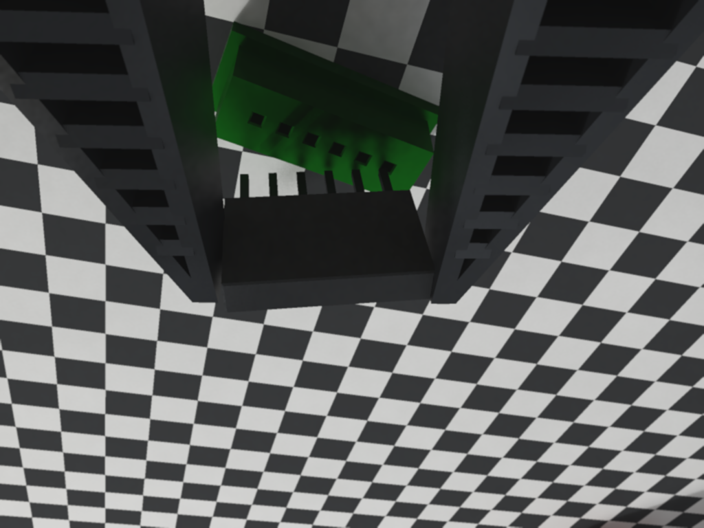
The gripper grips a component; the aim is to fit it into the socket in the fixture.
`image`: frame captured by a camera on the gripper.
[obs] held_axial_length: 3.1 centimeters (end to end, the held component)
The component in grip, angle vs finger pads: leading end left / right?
left

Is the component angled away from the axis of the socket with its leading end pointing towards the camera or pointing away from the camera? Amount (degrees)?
away, 2°

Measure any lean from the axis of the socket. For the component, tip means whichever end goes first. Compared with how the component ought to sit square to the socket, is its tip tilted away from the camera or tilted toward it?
Away from the camera

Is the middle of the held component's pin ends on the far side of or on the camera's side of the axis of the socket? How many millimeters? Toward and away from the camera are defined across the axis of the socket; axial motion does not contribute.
far side, 5.6 mm

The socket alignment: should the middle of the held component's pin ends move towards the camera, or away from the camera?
towards

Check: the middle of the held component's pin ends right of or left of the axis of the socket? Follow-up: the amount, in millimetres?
left, 1.8 mm

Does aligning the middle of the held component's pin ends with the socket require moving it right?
yes

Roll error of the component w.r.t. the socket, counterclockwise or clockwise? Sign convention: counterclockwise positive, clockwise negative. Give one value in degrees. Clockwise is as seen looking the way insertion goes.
23

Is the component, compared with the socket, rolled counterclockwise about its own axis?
yes

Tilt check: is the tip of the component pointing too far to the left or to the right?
left
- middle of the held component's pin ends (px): [314, 174]
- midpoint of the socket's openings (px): [324, 144]
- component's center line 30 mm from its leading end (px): [330, 289]
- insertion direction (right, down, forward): [-0.04, -0.70, 0.71]
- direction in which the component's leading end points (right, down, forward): [-0.13, -0.67, 0.73]
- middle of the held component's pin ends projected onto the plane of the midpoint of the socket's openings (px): [314, 169]
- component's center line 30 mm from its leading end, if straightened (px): [311, 295]
